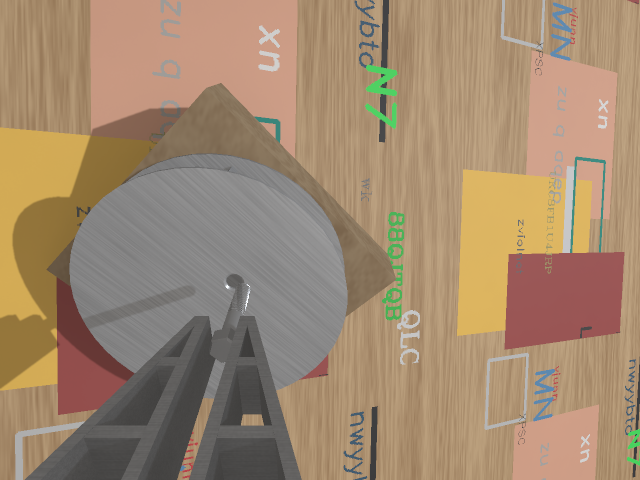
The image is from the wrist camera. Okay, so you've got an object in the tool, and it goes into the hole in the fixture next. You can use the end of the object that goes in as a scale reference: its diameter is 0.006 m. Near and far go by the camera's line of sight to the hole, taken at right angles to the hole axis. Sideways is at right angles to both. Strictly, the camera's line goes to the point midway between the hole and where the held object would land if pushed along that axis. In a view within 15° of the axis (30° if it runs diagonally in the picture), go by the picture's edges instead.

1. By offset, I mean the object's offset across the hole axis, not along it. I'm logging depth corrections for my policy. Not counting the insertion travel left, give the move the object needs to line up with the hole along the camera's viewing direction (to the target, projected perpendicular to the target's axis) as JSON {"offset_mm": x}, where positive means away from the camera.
{"offset_mm": 7.6}
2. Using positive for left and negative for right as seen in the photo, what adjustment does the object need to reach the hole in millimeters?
+4.5 mm
